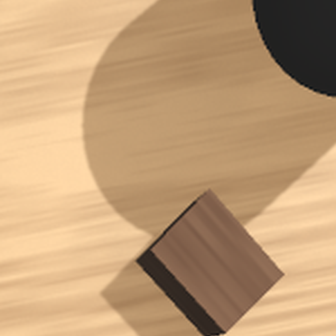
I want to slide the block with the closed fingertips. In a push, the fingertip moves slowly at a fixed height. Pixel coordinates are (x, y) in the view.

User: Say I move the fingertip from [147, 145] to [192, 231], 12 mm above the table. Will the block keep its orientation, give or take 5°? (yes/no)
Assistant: yes
